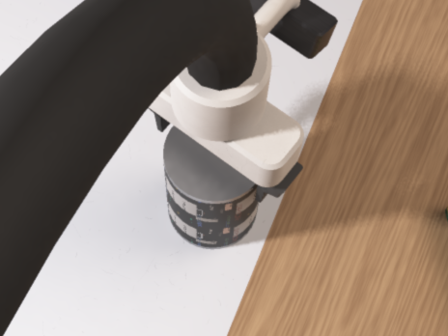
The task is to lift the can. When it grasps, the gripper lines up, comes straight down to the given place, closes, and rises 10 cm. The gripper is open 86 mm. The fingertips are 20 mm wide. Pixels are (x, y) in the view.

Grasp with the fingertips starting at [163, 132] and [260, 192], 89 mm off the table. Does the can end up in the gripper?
Yes
